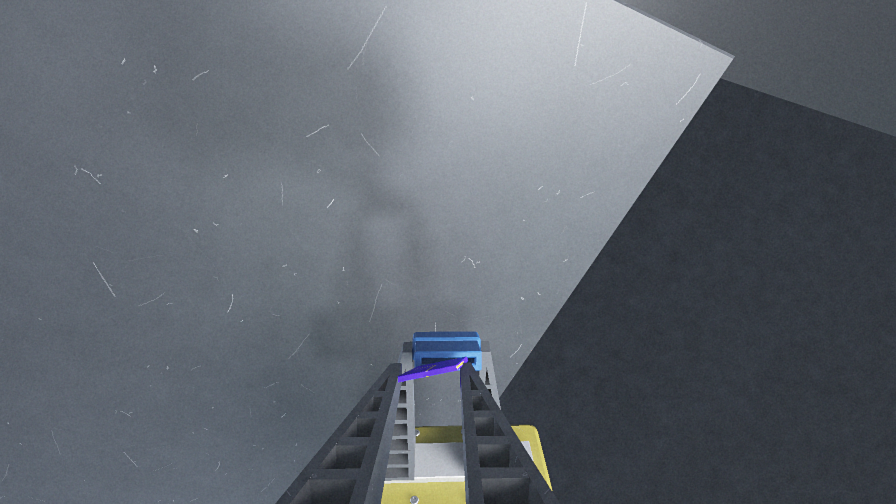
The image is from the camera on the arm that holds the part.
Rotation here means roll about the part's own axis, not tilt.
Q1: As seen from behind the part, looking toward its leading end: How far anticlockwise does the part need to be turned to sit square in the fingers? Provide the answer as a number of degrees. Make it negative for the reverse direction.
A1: -12
